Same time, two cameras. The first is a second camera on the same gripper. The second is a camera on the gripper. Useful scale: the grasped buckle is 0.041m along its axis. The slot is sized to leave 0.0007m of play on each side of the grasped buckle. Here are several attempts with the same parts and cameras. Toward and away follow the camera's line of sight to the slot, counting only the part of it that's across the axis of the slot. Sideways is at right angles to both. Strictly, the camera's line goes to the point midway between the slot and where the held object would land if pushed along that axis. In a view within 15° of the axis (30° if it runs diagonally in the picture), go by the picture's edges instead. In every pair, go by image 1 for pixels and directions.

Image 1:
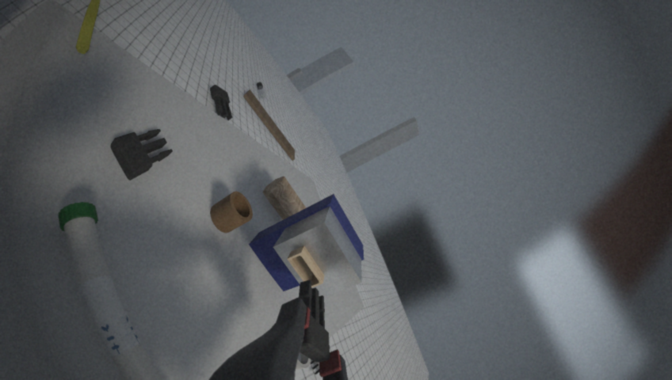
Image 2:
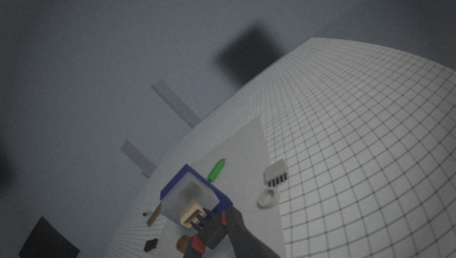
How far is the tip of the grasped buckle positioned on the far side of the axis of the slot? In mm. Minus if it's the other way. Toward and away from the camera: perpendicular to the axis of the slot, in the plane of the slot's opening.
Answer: 4.7
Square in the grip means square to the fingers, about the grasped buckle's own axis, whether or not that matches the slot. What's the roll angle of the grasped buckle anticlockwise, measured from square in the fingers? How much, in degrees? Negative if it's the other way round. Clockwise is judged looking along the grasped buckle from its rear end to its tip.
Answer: -7
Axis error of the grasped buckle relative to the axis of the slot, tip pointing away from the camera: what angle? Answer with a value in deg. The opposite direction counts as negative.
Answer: -12
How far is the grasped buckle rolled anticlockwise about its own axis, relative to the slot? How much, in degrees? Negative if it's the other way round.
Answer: -7
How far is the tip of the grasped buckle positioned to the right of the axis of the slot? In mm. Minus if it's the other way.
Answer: 7.1
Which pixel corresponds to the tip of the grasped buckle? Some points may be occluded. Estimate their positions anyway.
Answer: (312, 290)
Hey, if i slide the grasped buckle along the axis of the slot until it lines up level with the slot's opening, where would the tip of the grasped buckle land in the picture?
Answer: (314, 280)
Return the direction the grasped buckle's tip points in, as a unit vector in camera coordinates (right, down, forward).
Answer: [-0.06, -0.49, 0.87]

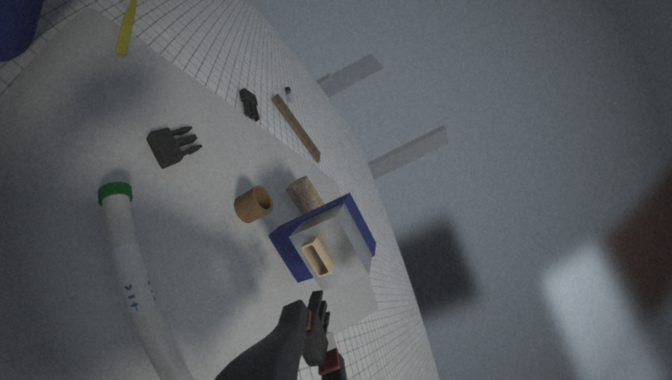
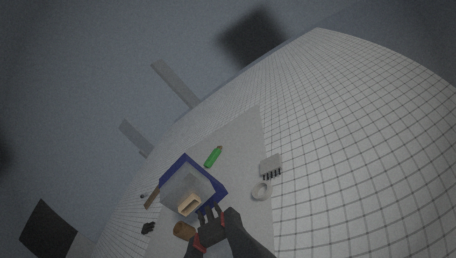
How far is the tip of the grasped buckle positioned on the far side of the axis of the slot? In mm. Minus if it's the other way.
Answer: 12.6
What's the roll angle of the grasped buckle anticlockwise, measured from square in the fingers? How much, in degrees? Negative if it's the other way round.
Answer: -15
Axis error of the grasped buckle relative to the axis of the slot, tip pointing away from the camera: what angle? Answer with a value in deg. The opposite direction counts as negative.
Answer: 5
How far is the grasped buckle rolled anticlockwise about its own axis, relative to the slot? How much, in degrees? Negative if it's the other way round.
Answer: -14
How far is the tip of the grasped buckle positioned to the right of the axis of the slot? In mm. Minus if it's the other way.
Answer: 14.4
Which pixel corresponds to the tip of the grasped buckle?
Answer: (321, 303)
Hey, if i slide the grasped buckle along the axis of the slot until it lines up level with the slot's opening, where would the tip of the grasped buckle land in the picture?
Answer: (329, 283)
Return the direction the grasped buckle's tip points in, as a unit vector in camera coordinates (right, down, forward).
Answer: [0.10, -0.18, 0.98]

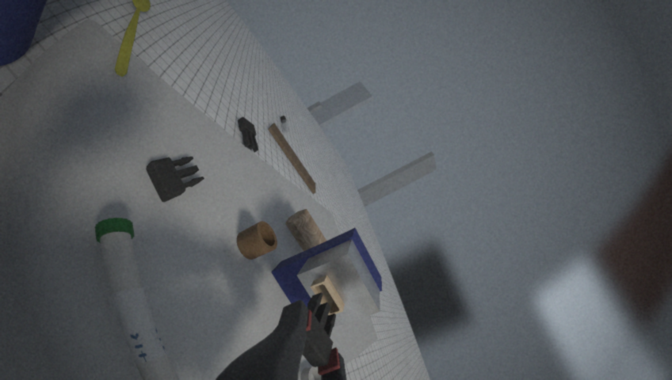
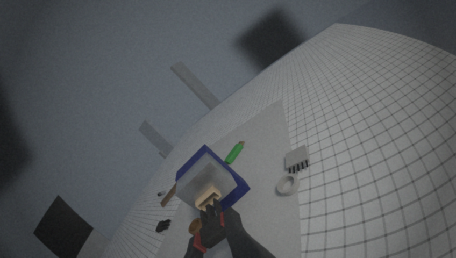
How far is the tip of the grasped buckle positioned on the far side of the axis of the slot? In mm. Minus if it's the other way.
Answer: 0.0
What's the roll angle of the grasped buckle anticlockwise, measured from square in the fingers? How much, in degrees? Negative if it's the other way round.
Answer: 0
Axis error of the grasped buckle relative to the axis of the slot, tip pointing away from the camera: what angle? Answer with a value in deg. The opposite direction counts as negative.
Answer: 0
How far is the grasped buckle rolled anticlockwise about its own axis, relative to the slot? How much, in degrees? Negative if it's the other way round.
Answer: 0
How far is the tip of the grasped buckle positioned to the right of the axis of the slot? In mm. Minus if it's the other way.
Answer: 0.0
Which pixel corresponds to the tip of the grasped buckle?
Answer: (324, 305)
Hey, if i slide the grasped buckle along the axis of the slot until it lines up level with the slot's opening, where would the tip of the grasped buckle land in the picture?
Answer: (326, 299)
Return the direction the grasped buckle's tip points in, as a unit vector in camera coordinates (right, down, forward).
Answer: [0.15, -0.12, 0.98]
